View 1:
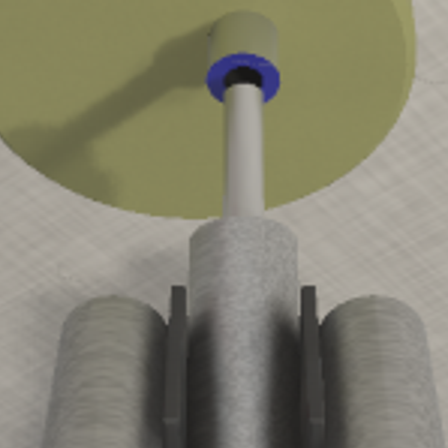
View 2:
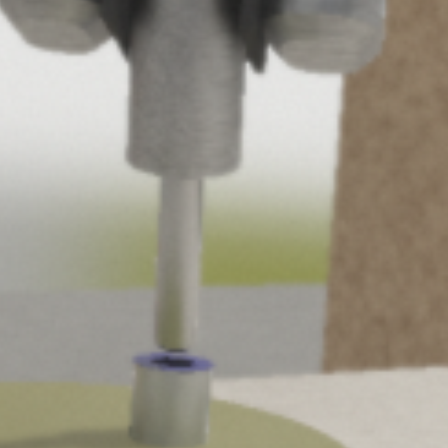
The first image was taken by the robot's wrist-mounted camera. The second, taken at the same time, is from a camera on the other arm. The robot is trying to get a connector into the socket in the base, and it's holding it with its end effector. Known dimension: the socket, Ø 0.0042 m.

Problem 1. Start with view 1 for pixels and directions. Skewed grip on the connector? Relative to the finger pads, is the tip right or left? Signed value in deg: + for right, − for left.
0

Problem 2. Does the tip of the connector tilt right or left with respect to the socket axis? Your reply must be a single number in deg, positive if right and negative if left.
0

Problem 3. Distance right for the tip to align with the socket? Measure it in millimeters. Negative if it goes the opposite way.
0.0

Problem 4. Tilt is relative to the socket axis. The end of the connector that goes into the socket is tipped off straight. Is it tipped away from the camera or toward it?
toward

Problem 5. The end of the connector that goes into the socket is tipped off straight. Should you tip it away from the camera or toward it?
away
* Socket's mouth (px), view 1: (243, 80)
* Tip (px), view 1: (243, 90)
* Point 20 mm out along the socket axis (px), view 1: (241, 223)
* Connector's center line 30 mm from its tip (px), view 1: (243, 355)
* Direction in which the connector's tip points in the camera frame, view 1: [0.00, -0.81, 0.59]
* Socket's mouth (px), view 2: (173, 362)
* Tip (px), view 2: (174, 346)
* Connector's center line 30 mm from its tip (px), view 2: (189, 31)
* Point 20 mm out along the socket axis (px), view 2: (187, 147)
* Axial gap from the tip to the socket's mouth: 1.5 mm
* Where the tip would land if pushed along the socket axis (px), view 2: (173, 362)
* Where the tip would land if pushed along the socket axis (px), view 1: (243, 80)
